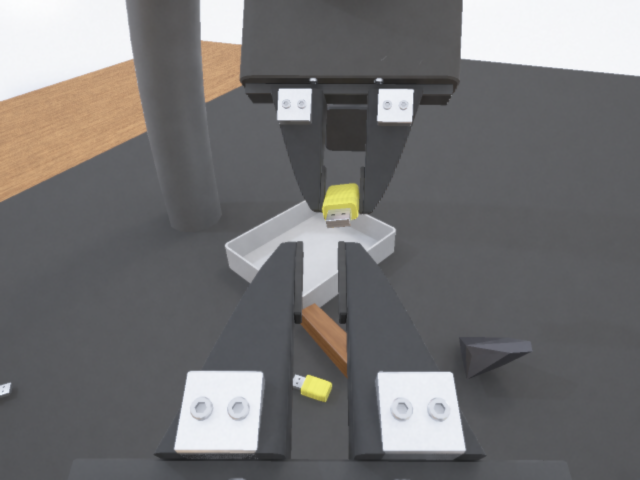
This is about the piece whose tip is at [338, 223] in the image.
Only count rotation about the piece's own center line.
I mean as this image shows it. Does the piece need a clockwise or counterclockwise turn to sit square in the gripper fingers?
clockwise
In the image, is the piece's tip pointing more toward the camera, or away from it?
toward
